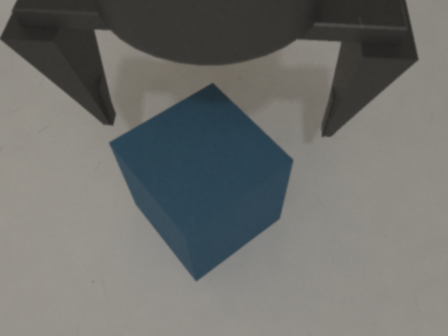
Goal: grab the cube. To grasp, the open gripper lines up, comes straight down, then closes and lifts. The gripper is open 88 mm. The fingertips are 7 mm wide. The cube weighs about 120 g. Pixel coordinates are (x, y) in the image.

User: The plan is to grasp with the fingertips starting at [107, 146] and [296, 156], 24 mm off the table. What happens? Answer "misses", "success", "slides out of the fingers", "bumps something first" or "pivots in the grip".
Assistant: slides out of the fingers
